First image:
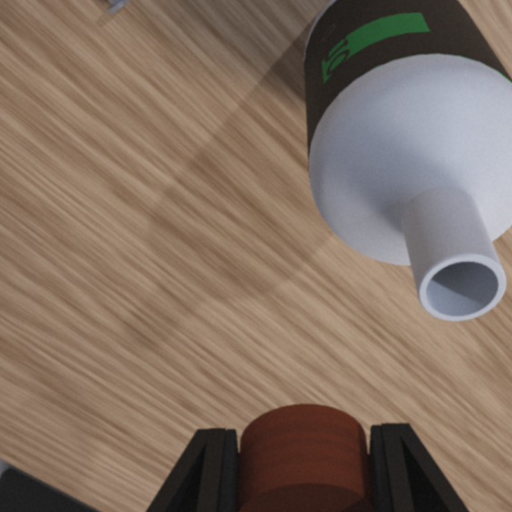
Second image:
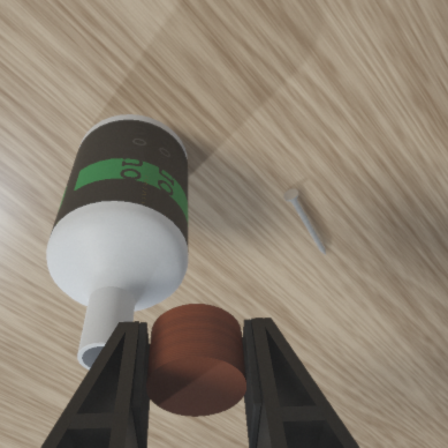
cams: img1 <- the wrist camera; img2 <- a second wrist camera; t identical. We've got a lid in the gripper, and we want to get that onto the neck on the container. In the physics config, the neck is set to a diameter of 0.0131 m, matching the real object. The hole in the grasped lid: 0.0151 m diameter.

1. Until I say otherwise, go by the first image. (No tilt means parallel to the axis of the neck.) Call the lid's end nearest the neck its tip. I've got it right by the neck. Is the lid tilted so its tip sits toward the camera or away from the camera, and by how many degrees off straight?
Tip toward the camera, 3°

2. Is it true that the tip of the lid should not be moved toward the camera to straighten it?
Yes

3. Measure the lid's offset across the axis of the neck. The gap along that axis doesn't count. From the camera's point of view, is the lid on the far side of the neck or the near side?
The far side

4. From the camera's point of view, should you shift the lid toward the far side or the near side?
The near side

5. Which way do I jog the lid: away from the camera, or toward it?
toward

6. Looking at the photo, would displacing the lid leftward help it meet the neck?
No

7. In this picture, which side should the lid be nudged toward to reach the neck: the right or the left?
It should be nudged toward the right.

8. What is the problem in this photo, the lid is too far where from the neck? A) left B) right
A
